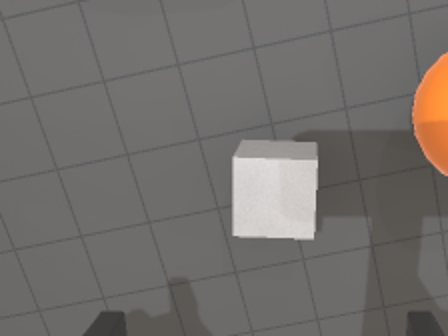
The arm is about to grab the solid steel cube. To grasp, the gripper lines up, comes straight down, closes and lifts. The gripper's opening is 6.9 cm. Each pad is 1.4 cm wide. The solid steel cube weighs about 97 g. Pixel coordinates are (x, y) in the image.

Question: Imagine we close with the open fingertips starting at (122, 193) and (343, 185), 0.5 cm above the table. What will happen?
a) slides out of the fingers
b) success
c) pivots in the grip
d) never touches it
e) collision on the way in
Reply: b
